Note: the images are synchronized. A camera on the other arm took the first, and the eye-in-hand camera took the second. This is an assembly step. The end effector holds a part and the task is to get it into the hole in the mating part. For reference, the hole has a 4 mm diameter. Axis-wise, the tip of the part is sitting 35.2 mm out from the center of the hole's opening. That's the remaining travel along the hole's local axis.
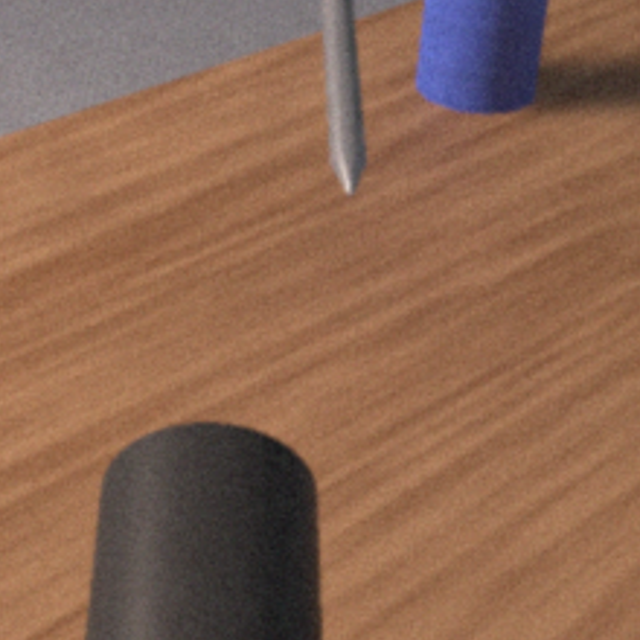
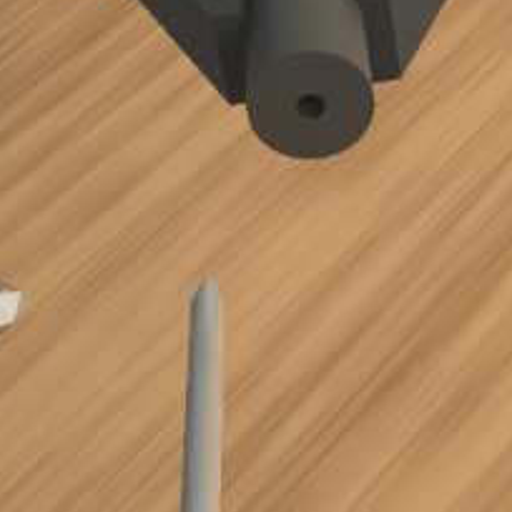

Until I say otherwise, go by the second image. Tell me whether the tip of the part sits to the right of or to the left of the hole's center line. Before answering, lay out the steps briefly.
Tip at [208, 275], hole at [310, 106]
Gap along the axis ≈ 35.2 mm
Pushed straight in, it lands at [213, 107]
Its miss has a component of 96.6 px to the left
Scale that way ≈ 7.5 px/mm
Offset = 96.6 / 7.5 = 12.9 mm
Answer: Left
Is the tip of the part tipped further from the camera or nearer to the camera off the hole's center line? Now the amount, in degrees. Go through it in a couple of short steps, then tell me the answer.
Tip at [208, 275]
30 mm back along its center line: [201, 479]
If it were straight, that would be at [201, 479]
The difference has a component of 0.0 px nearer to the camera
At about 7.36 px/mm, that's 0.0 / 7.36 = 0.0 mm
Its rear end leans asin(0.0 / 30) = 0° that way
Answer: 0 deg
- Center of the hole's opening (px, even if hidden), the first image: [209, 496]
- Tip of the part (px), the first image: [351, 195]
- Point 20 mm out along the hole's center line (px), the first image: [215, 322]
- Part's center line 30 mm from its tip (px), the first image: [339, 27]
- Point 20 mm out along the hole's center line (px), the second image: [317, 195]
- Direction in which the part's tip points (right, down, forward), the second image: [0.02, -0.57, 0.82]
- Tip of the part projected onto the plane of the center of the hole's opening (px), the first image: [371, 477]
